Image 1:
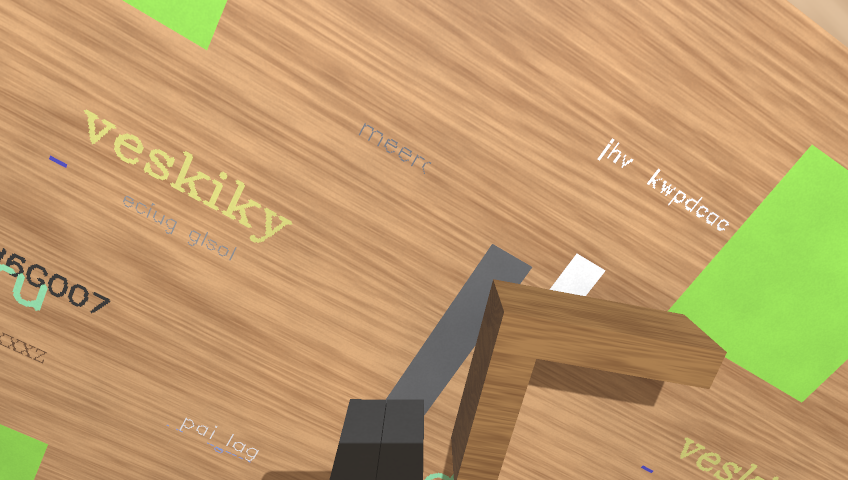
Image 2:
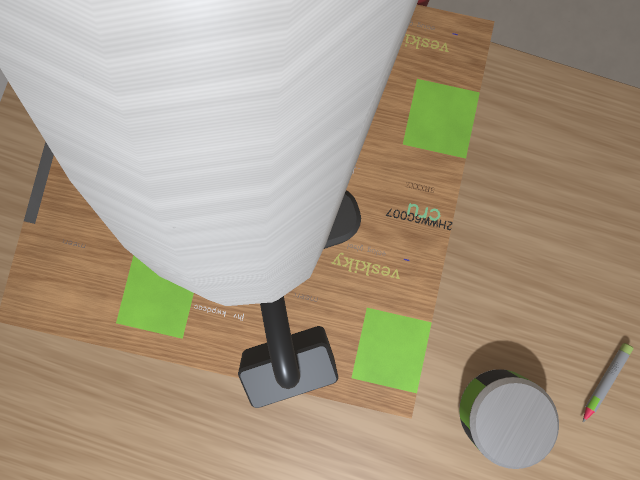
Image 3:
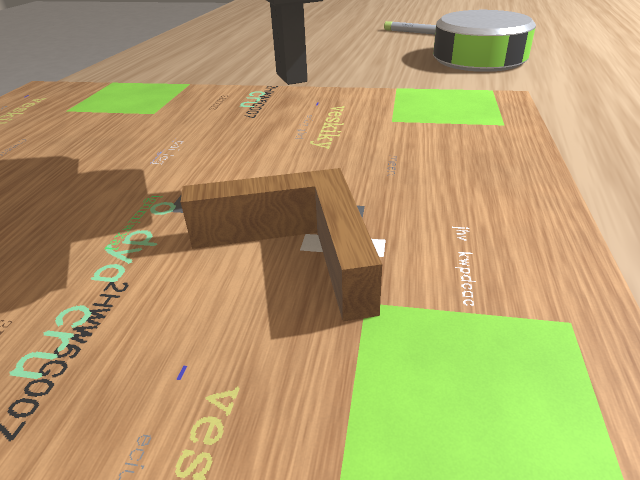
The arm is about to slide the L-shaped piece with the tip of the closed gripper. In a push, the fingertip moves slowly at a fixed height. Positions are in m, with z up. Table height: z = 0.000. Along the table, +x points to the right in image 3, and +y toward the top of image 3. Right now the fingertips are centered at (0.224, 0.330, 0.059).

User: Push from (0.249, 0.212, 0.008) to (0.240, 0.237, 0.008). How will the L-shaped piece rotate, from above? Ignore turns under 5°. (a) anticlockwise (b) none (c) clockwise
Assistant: b
